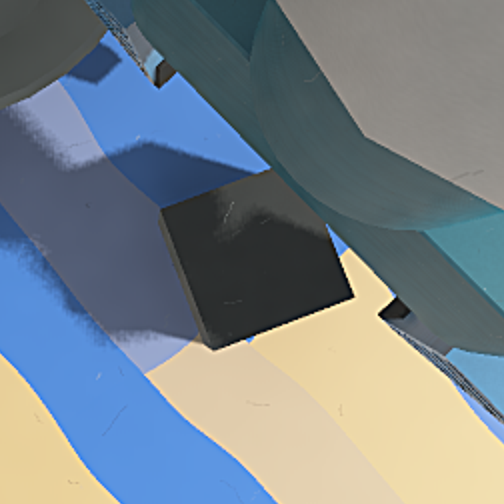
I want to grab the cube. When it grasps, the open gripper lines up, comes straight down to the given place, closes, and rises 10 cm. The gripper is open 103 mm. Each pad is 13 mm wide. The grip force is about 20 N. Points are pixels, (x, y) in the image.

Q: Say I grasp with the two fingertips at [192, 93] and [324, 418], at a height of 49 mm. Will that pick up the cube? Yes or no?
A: No
